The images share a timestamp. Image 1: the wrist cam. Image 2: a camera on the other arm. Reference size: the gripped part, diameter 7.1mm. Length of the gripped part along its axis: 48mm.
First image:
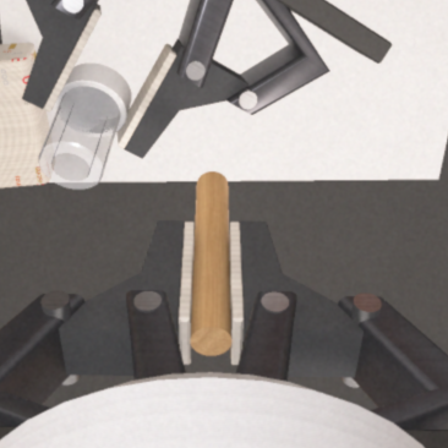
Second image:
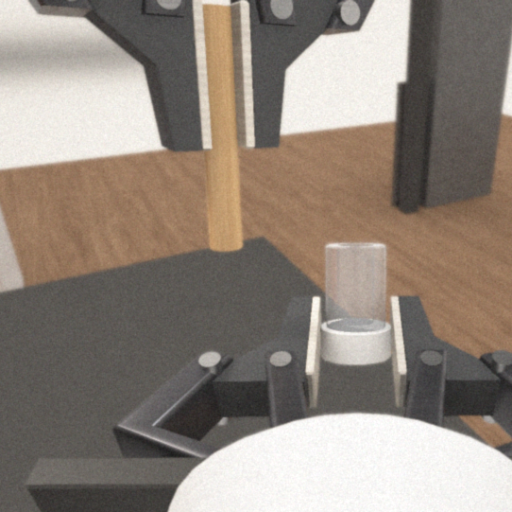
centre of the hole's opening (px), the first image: [70, 167]
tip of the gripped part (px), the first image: [212, 184]
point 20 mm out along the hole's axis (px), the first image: [47, 233]
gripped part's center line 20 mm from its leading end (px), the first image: [211, 239]
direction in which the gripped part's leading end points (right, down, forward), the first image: [0.00, -0.57, 0.82]
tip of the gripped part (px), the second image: [226, 246]
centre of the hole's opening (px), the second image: [355, 245]
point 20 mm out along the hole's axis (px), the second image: [355, 164]
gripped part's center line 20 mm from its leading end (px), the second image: [220, 154]
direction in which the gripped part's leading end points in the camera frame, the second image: [-0.02, 0.94, 0.34]
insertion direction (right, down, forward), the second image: [0.00, 0.99, 0.12]
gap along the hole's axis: 0.9 mm
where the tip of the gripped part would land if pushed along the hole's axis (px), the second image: [226, 250]
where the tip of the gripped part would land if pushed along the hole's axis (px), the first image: [212, 181]

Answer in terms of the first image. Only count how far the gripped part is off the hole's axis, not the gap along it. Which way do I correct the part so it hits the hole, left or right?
left

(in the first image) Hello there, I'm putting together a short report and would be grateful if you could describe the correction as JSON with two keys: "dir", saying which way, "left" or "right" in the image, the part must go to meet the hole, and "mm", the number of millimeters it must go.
{"dir": "left", "mm": 32.3}

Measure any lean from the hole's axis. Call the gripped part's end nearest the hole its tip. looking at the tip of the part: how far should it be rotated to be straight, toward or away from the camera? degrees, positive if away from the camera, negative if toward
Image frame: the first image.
-12.4°

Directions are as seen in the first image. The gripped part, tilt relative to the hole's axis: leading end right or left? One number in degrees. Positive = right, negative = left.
-2.4

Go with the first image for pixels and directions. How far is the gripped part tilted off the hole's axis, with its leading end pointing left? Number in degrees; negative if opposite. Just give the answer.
2.4
